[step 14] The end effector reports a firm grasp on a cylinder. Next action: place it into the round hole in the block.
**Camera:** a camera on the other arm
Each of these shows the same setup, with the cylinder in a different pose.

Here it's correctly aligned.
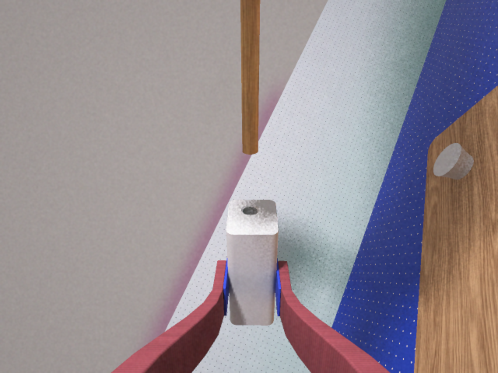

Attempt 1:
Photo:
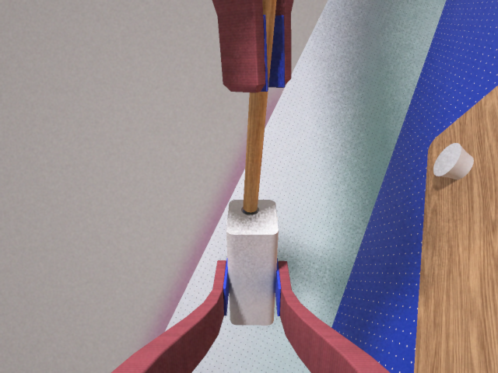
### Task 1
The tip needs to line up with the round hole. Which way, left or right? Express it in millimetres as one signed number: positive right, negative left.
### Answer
0.0
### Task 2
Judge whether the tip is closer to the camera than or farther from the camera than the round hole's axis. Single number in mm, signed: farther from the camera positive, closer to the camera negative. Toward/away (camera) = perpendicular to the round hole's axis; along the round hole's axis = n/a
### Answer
0.0
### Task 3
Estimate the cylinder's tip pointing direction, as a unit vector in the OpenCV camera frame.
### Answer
[-0.05, 0.79, 0.61]

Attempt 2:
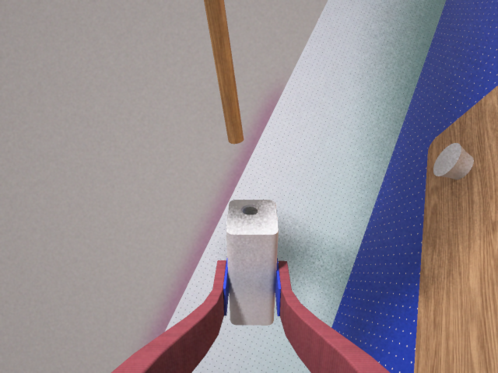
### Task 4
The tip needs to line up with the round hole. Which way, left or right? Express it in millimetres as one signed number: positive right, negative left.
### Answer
4.5
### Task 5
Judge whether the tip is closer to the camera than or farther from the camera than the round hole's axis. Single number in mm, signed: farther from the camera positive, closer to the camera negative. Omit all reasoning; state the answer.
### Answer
3.5
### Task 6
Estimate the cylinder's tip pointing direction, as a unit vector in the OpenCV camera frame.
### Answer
[0.12, 0.80, 0.59]

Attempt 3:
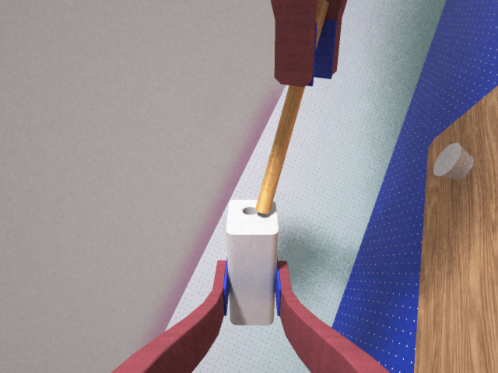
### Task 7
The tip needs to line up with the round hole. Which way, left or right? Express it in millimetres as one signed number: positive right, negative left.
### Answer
-4.2
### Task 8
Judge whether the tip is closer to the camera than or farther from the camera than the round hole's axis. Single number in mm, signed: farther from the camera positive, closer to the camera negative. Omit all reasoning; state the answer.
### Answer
-3.1
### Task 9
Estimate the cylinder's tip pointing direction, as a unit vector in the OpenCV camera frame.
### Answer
[-0.25, 0.95, 0.19]

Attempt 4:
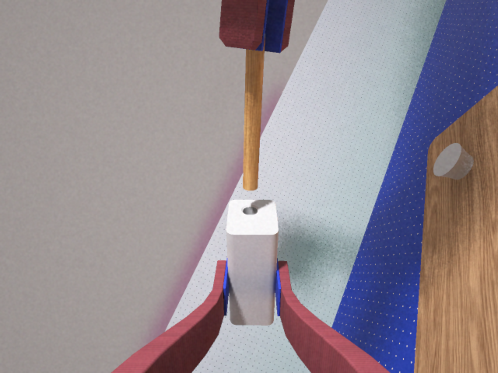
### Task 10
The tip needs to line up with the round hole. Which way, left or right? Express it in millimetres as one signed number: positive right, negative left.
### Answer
0.0
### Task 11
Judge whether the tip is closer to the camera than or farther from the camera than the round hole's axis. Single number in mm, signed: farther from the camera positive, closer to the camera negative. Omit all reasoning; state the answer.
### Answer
0.0
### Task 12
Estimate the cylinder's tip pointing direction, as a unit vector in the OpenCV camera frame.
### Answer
[-0.03, 0.86, 0.52]
